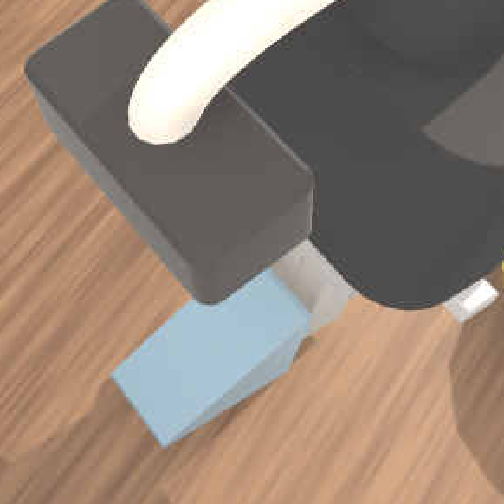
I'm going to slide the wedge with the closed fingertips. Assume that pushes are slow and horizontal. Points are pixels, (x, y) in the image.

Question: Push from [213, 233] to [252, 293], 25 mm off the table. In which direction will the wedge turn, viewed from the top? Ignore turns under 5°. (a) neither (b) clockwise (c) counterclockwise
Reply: b
